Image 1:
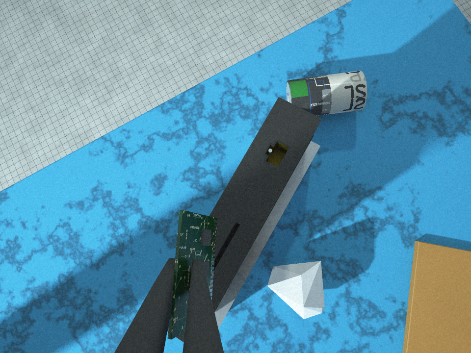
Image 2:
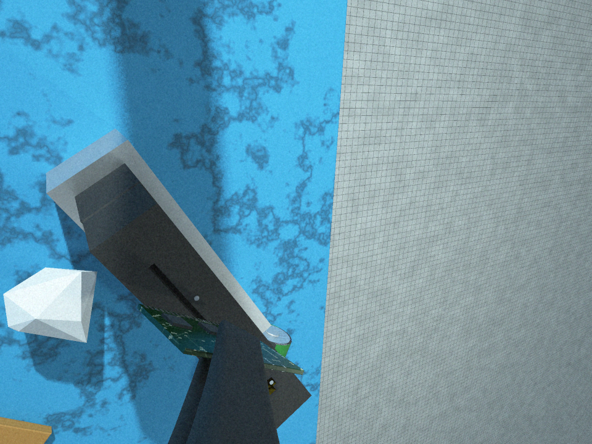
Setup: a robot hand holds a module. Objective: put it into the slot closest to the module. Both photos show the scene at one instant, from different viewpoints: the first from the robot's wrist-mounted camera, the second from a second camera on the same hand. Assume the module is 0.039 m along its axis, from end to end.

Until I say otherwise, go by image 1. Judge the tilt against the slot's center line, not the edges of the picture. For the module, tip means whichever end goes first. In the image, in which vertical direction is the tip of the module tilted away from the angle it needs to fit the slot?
Down
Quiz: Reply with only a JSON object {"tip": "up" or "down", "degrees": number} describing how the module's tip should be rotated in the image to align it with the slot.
{"tip": "up", "degrees": 3}
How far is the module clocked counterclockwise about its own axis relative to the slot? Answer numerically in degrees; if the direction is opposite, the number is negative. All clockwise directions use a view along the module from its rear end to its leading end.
27
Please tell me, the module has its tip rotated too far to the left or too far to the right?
Too far to the right.
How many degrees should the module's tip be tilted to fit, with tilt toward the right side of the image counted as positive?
-12°
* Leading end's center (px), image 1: (212,265)
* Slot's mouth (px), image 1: (215,263)
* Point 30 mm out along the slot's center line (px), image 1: (205,270)
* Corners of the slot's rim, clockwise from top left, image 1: (235,222), (239,224), (194,305), (190,302)
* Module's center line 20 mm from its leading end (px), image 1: (196,268)
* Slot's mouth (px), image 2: (187,305)
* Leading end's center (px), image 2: (195,319)
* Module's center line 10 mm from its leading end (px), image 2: (207,329)
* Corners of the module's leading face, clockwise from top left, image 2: (139,303), (242,329), (241,333), (137,308)
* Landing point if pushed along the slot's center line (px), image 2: (186,305)
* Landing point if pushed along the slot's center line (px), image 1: (215,263)
